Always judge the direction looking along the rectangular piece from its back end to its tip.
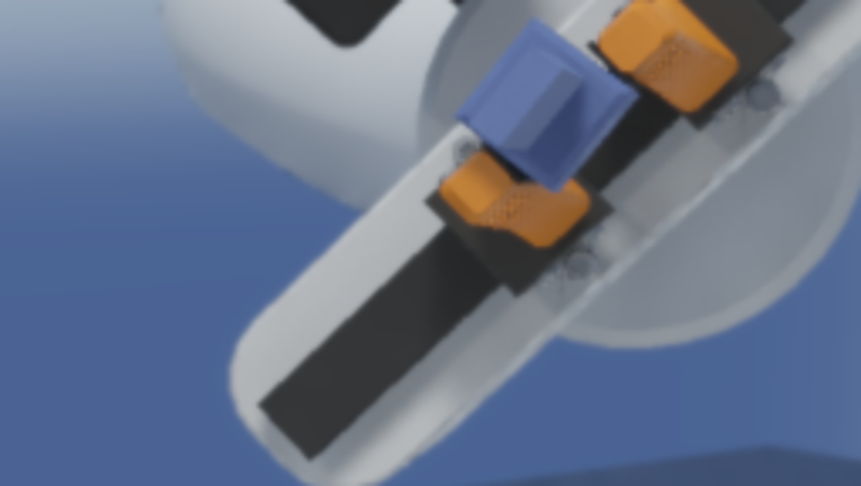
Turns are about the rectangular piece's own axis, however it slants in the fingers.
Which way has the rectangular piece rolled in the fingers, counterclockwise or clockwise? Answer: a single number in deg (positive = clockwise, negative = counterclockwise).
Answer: 8
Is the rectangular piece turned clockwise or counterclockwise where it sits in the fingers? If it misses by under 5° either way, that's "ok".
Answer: clockwise
